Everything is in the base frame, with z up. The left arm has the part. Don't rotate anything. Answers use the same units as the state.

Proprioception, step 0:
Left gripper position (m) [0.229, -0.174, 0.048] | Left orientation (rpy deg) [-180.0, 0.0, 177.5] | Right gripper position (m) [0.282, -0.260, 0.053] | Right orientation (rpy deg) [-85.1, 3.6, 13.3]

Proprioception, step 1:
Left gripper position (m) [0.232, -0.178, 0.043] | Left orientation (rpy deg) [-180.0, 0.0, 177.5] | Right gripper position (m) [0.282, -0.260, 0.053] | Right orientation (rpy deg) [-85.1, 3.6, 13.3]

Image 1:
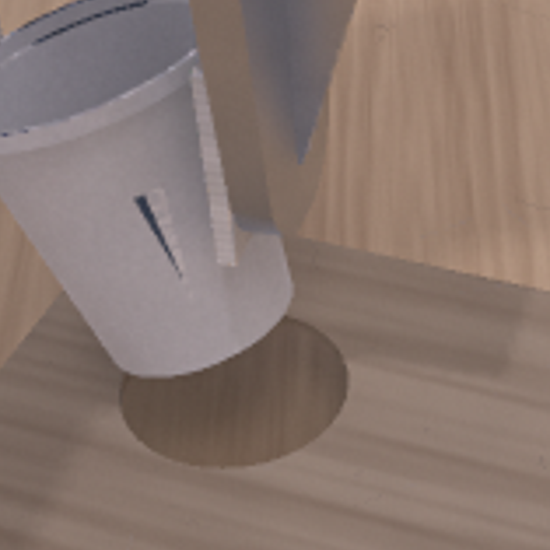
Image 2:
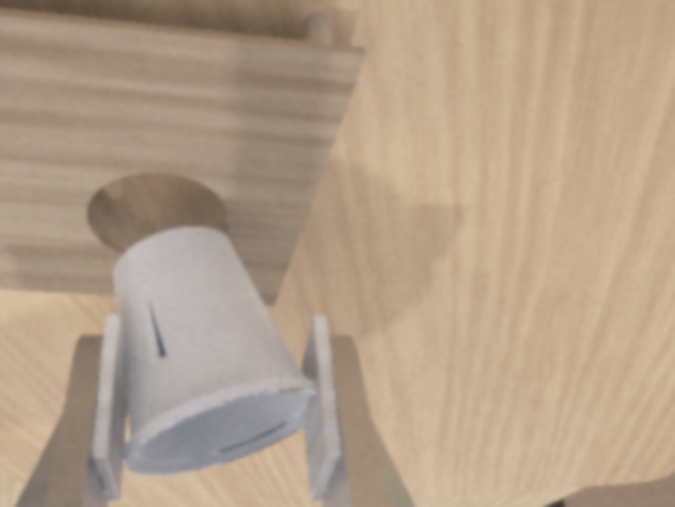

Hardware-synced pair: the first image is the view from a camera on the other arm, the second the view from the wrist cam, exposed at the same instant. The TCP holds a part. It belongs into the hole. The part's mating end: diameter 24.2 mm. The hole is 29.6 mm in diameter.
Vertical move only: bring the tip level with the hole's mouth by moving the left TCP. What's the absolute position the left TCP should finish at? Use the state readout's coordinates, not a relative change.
[0.232, -0.178, 0.033]

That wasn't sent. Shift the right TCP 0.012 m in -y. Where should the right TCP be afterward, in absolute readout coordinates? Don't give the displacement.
[0.282, -0.272, 0.053]
